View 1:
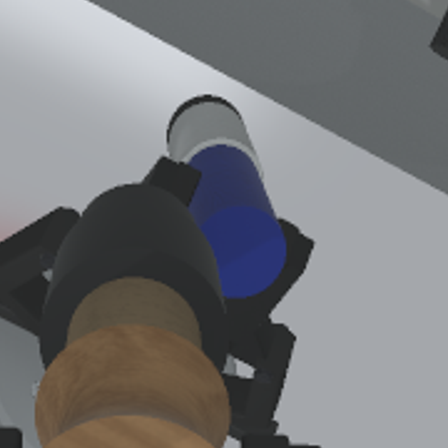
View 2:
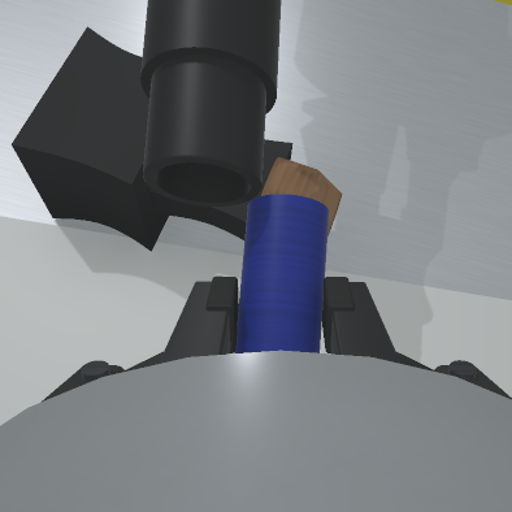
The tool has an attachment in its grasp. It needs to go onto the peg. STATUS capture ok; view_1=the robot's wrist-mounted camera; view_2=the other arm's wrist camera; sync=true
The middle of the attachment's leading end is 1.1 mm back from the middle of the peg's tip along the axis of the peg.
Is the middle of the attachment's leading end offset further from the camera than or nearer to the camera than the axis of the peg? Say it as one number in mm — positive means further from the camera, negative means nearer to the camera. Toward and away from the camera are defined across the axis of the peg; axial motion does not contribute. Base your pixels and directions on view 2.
-7.0
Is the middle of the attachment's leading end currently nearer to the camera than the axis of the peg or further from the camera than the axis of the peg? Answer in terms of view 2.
Nearer
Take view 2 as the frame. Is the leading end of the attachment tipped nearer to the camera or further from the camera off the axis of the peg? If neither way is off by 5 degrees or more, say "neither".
neither
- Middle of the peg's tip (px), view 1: [239, 252]
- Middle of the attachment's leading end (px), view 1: [136, 248]
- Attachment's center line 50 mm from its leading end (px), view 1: [134, 333]
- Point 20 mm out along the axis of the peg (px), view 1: [248, 286]
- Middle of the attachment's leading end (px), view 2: [203, 184]
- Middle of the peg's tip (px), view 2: [288, 210]
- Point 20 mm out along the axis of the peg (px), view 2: [294, 132]
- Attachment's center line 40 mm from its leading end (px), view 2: [214, 25]
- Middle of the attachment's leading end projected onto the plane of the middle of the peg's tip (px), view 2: [202, 189]
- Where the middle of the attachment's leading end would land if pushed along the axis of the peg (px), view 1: [136, 246]
